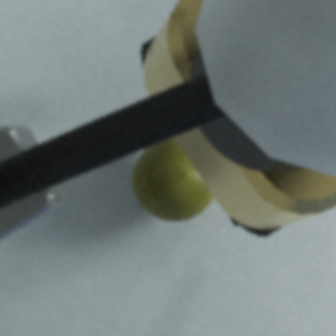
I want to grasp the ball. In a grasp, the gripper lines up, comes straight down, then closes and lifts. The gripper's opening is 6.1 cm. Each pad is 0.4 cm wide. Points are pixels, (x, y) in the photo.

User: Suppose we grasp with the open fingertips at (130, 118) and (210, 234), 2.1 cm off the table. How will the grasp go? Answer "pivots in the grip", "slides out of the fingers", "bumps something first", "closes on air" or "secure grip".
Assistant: secure grip
